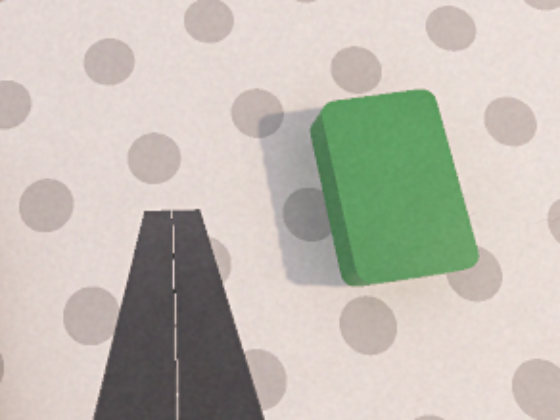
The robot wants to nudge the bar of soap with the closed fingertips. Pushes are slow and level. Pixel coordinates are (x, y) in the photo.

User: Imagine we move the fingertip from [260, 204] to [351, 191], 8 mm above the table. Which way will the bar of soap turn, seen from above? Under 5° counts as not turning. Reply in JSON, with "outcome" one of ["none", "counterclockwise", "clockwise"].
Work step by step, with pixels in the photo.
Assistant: In the photo, it goes mostly right.
The center of mass is at [388, 188].
The push's line passes through the center of mass.
Pushing right, through the center of mass, slides it with almost no turn.
Answer: {"outcome": "none"}
